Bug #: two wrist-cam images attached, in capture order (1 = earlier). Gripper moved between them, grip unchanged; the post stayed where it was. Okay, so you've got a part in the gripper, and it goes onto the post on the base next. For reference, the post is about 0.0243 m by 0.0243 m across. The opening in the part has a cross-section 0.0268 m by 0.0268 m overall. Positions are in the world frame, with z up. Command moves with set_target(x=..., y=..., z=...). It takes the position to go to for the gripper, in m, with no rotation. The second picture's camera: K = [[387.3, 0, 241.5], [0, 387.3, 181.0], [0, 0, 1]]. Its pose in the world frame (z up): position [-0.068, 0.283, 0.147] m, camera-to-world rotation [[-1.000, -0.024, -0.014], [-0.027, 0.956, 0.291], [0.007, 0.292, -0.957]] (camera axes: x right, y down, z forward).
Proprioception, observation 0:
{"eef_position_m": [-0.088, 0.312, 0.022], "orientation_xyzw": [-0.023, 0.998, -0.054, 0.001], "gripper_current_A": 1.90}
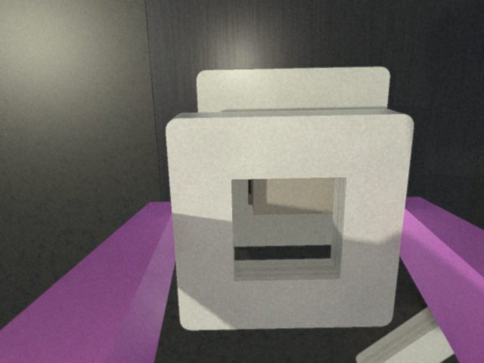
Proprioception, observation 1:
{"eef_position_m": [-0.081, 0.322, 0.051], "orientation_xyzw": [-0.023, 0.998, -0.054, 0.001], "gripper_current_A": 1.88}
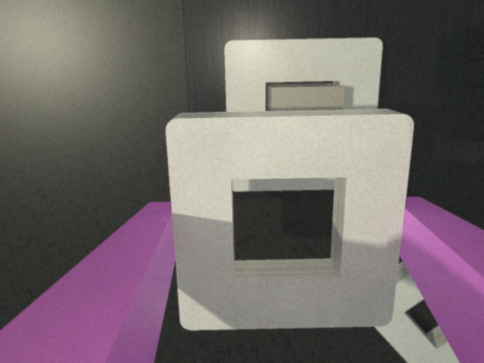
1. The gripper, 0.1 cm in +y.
set_target(x=-0.081, y=0.323, z=0.051)

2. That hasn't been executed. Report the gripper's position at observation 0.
[-0.088, 0.312, 0.022]
